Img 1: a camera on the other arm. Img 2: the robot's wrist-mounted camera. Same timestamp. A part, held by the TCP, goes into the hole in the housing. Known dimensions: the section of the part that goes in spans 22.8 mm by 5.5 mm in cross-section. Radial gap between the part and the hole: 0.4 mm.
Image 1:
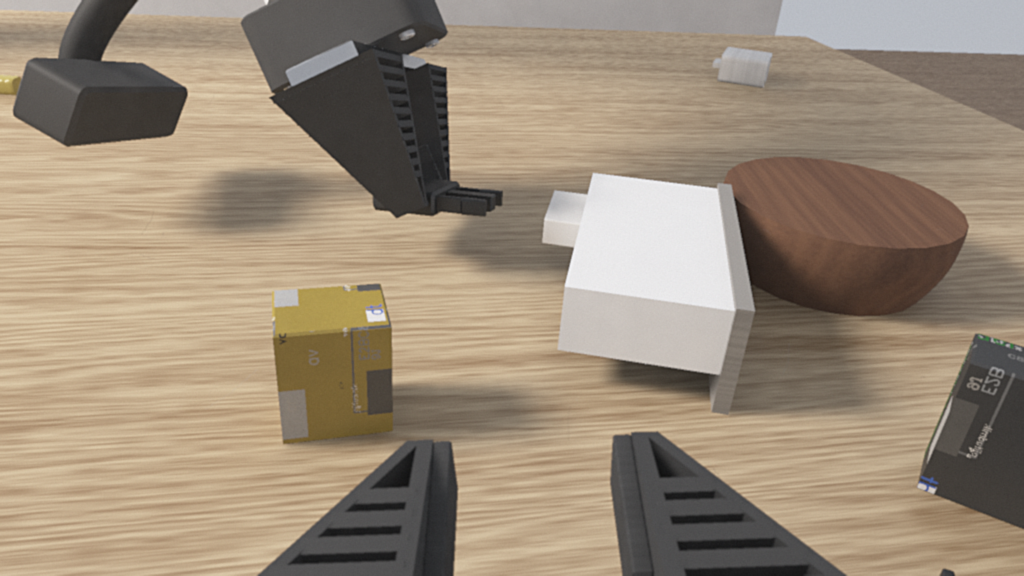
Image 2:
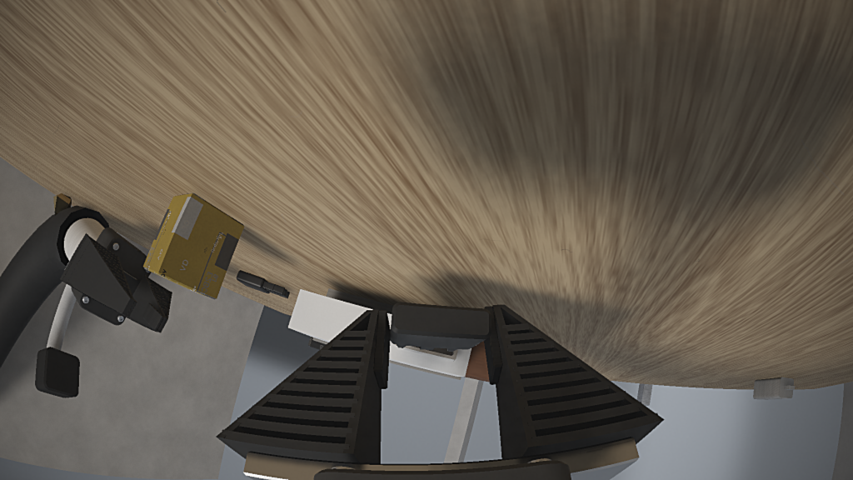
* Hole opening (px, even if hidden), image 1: [548, 215]
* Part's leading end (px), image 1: [493, 203]
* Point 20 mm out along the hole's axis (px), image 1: [491, 208]
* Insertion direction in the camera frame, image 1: [0.98, 0.14, -0.12]
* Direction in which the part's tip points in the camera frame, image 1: [0.96, 0.13, -0.26]
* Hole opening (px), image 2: [427, 342]
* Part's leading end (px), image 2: [426, 342]
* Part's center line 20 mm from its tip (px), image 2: [433, 333]
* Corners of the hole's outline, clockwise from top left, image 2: [402, 328], [456, 341], [453, 356], [398, 342]
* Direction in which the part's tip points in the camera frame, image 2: [-0.11, 0.41, 0.90]
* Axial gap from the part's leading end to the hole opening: 19.4 mm
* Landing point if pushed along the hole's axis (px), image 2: [427, 346]
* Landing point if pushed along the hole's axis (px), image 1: [549, 210]
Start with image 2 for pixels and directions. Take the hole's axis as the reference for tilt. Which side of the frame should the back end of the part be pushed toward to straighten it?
Left
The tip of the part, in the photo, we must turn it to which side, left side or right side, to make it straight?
right
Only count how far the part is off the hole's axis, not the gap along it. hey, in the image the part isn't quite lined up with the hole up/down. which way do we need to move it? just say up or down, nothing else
up
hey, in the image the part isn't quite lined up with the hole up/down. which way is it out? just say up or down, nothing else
down
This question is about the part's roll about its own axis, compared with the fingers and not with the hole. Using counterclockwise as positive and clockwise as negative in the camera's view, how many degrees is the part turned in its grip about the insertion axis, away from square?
-5°
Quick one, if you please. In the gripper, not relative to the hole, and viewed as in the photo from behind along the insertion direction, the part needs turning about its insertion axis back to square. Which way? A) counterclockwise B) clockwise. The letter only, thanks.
A
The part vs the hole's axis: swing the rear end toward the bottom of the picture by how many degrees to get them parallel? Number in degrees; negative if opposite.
3
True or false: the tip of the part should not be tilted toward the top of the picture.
False
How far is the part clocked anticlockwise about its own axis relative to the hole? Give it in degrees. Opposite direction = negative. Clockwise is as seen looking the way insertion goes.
11
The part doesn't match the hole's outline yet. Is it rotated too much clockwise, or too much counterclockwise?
It's rotated too much counterclockwise.
